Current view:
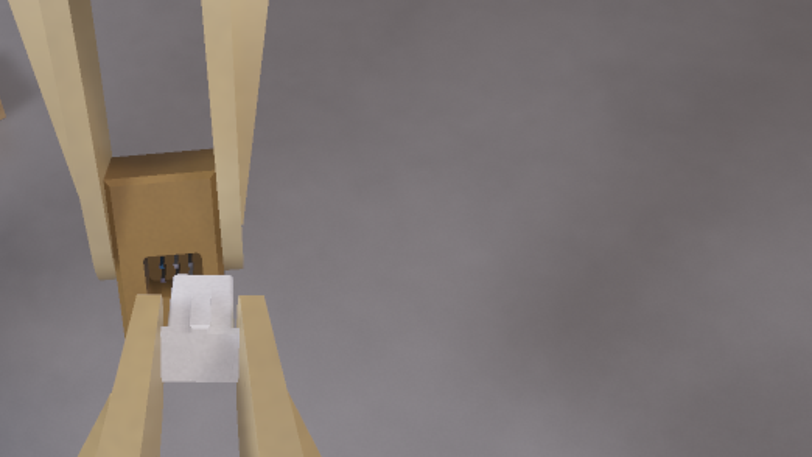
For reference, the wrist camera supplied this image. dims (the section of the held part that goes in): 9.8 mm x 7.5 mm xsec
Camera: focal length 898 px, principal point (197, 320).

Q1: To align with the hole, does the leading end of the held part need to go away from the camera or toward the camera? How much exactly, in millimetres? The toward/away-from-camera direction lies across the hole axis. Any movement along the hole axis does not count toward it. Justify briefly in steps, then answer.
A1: Tip at (203, 294), hole at (174, 276)
Gap along the axis ≈ 9.4 mm
Pushed straight in, it lands at (203, 273)
Its miss has a component of 3.2 px toward the camera
Scale that way ≈ 5.32 px/mm
Offset = 3.2 / 5.32 = 0.6 mm
Final answer: Away, 0.6 mm
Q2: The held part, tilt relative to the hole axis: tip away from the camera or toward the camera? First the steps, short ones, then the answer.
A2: If it were straight, the held part would be seen about 23° from end-on
It's seen about 25° from end-on
Its rear end leans 25 - 23 = 2° away from the camera, so its tip points toward the camera
Final answer: Toward
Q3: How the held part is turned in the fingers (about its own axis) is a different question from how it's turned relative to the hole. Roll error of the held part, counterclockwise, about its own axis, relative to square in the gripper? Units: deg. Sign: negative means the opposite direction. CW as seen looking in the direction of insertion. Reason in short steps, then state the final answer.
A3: Across its tip, its midline runs from (173, 294) to (232, 295)
Square in the fingers, that would run from (173, 294) to (232, 295)
So it's rolled about 0°
Final answer: 0
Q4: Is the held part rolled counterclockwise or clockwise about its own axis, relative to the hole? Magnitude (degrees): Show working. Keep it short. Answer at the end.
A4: Across its tip, its midline runs from (173, 294) to (232, 295)
Matched to the hole, that would run from (173, 296) to (232, 292)
So it's rolled about 5° clockwise
Final answer: Clockwise, 5°
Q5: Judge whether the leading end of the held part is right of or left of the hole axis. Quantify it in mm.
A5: Right, 5.0 mm
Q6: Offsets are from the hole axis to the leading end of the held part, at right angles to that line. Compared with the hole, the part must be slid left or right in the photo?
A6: Left
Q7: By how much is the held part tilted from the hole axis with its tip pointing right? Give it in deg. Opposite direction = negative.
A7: 1
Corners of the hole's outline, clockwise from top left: (142, 257), (201, 252), (205, 294), (147, 299)
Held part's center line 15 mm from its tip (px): (200, 337)
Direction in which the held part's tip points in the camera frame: [0.03, -0.45, 0.89]
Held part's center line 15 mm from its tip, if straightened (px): (203, 334)
